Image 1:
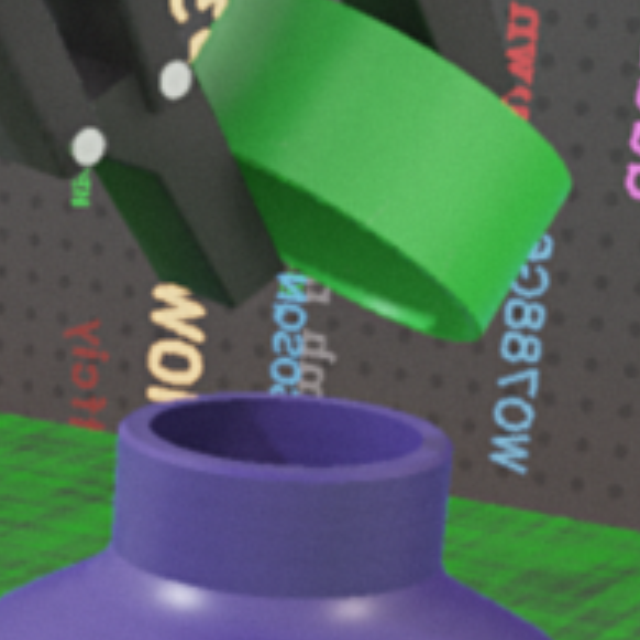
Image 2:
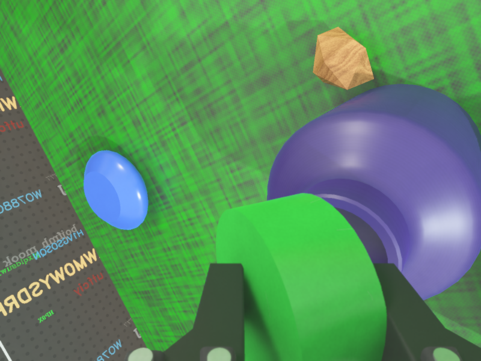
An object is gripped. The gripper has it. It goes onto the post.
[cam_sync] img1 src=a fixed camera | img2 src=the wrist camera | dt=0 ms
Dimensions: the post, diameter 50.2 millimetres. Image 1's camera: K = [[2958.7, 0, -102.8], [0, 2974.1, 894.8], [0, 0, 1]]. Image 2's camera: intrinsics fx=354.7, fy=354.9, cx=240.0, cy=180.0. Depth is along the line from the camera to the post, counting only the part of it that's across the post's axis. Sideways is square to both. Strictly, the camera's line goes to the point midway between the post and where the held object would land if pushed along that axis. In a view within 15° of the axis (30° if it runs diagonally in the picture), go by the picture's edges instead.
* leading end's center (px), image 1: (311, 239)
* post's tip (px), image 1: (285, 431)
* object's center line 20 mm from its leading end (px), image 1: (385, 116)
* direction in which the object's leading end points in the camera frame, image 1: [-0.52, 0.85, 0.07]
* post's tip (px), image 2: (332, 254)
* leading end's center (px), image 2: (319, 281)
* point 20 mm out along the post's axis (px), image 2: (313, 282)
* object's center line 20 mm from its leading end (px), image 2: (261, 300)
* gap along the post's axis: 3.08 cm
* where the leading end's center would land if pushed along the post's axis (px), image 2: (349, 235)
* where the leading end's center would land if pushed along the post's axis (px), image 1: (294, 450)

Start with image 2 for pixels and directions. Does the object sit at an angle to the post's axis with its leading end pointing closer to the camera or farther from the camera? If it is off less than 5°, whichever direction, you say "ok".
closer

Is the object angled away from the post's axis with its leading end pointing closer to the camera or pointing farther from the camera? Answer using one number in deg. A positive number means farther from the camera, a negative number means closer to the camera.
-14.3

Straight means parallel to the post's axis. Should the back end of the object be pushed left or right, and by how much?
Right, 31.5°

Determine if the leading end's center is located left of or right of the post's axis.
right

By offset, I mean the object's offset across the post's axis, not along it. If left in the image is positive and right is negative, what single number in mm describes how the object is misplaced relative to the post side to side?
-1.4 mm

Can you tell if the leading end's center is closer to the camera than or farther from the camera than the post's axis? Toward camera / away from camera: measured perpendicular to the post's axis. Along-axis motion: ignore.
closer

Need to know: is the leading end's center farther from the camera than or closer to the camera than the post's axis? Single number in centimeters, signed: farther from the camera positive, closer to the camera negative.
-1.15

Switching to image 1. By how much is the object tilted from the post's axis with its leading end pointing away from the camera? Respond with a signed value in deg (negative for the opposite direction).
-22.1

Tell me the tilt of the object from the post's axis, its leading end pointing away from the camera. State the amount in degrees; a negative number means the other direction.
-22.1
